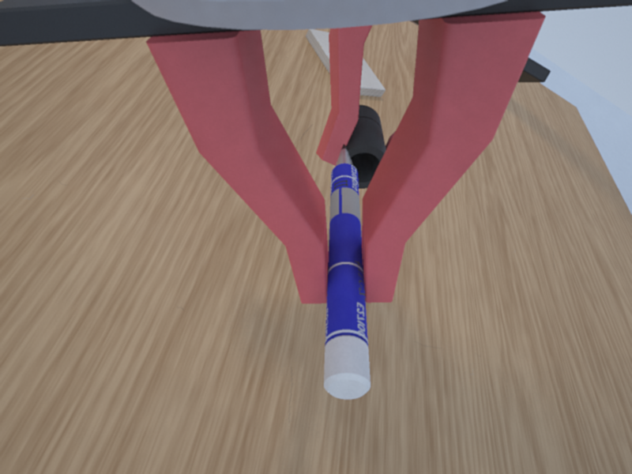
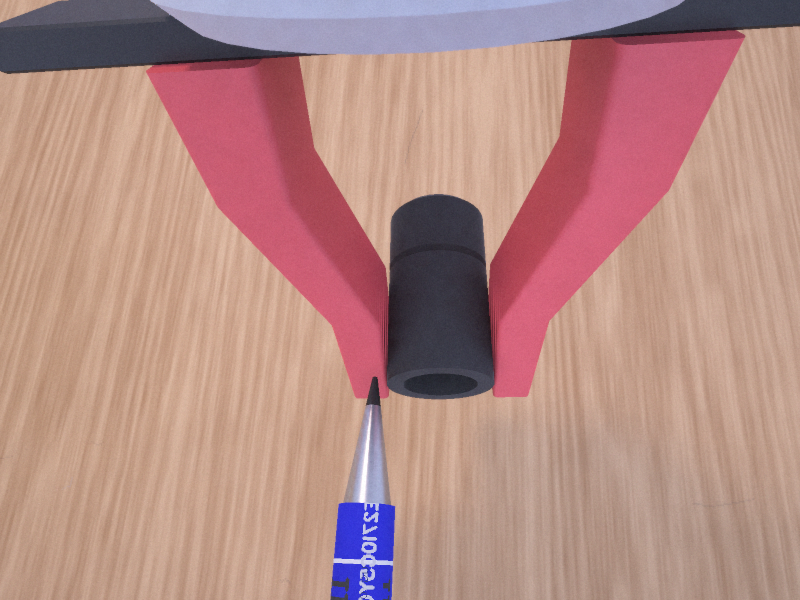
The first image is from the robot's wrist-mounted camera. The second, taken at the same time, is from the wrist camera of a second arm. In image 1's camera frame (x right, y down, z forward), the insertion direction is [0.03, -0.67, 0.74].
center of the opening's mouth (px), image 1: (363, 168)
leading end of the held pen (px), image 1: (344, 145)
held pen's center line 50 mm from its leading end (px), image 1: (344, 210)
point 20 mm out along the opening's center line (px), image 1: (365, 192)
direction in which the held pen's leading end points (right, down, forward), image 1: [0.05, -0.65, 0.76]
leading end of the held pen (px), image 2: (375, 377)
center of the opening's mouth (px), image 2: (440, 385)
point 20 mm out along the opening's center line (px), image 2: (442, 478)
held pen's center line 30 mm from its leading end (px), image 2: (365, 530)
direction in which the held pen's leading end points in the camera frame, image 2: [0.04, -0.89, 0.46]
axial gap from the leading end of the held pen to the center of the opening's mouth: 0 mm
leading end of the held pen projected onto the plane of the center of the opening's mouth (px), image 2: (375, 376)
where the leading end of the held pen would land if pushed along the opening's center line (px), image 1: (344, 144)
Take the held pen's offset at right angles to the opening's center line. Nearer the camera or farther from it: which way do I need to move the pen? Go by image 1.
Farther from it.
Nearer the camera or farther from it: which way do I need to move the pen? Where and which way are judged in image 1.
Farther from it.
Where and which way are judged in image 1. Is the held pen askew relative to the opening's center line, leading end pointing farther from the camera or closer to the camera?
farther
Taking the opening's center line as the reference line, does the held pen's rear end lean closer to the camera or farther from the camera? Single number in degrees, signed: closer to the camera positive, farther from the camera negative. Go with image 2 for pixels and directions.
+1
